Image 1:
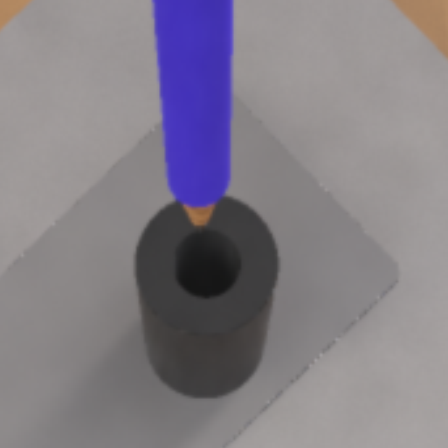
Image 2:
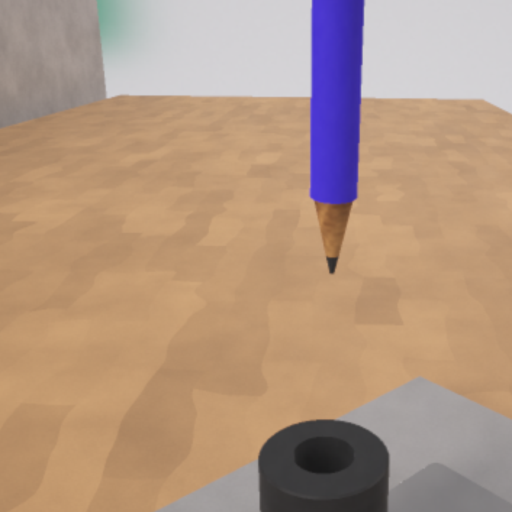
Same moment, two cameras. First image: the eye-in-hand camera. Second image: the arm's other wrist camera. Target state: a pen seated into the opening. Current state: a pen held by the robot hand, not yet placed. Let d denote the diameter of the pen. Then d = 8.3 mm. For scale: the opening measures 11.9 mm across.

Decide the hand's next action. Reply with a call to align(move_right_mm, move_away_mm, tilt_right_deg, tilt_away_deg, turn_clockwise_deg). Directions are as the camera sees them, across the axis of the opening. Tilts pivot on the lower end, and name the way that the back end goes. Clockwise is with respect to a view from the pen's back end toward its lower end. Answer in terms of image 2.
align(-1.4, -7.8, -1, 4, 0)
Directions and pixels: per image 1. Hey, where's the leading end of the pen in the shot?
[200, 229]
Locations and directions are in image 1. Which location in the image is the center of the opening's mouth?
[206, 263]
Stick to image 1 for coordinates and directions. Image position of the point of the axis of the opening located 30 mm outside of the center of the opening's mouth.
[208, 187]
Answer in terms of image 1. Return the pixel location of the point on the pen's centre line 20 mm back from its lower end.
[197, 156]
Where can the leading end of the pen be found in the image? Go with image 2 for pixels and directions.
[331, 273]
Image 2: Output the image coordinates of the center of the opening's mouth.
[324, 454]
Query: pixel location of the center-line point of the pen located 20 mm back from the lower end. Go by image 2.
[334, 167]
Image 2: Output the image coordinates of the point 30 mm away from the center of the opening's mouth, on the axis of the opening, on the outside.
[324, 309]
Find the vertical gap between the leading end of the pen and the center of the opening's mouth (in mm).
33.9
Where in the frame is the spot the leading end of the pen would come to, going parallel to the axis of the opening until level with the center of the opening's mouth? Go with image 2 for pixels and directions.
[331, 431]
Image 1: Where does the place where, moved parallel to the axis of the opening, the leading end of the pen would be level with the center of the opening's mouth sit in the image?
[199, 309]
